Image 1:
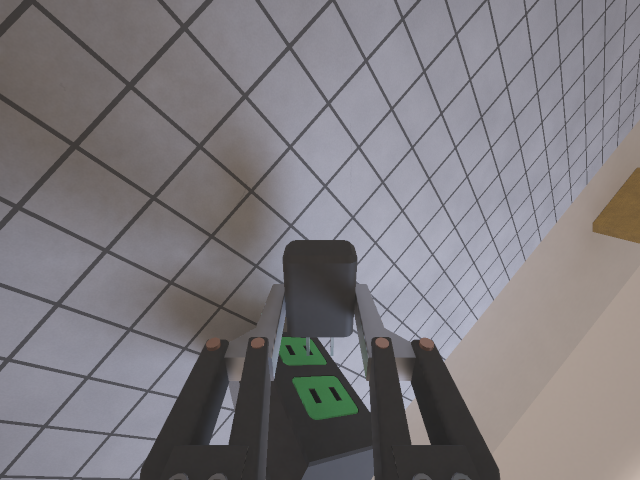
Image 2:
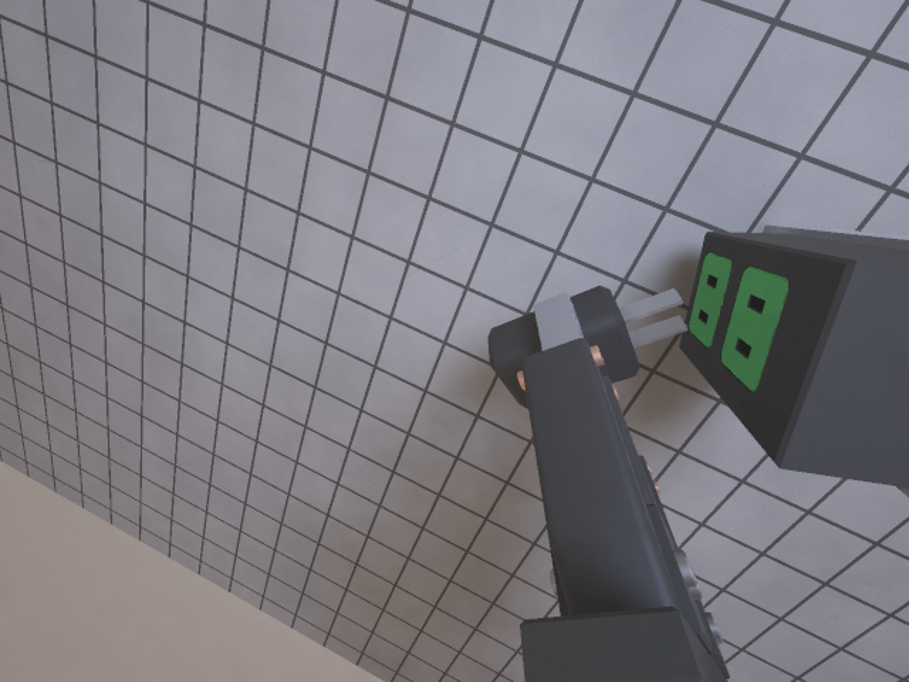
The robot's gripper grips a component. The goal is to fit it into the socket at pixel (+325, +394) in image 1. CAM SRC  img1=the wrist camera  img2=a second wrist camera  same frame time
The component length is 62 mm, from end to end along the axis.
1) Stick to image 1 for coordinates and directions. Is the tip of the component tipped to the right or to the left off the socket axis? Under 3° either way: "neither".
right
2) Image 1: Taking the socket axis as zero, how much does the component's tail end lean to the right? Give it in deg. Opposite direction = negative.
-17.4
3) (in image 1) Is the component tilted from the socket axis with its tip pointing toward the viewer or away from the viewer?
away
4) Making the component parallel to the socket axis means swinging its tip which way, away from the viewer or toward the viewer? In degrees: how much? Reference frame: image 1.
toward, 21.2°
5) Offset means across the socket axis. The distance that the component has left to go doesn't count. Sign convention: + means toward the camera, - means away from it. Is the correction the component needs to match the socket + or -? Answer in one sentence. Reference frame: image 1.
The correction is +.
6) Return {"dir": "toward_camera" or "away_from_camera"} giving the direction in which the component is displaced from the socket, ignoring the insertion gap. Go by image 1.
{"dir": "away_from_camera"}
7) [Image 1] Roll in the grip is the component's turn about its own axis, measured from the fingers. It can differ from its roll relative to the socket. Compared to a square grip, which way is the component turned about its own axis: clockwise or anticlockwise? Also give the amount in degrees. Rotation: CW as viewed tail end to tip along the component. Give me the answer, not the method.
0.0°
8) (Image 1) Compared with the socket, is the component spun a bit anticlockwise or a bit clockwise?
clockwise
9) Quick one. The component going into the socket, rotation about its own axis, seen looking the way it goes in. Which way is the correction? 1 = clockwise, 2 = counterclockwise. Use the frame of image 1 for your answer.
2
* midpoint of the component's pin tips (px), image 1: (320, 351)
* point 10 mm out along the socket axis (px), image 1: (333, 378)
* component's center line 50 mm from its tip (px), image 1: (320, 271)
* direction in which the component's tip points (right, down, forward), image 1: [0.00, 0.91, 0.41]
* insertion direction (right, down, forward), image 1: [-0.40, 0.90, 0.16]
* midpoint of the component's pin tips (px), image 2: (681, 309)
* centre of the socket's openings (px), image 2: (749, 326)
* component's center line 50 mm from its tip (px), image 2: (534, 360)
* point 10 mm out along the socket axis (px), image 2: (708, 323)
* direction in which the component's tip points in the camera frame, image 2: [0.87, -0.35, -0.35]
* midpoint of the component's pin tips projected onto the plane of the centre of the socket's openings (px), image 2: (725, 312)
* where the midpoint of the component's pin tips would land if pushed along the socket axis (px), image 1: (310, 370)
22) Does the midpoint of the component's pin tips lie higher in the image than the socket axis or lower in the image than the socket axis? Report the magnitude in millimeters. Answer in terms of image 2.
higher, 3.6 mm
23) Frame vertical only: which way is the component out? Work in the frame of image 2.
Toward the top
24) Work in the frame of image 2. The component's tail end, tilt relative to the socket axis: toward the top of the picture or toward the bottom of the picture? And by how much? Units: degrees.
down, 26.5°
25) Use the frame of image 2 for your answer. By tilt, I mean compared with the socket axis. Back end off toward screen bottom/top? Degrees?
Toward screen bottom, 26.5°
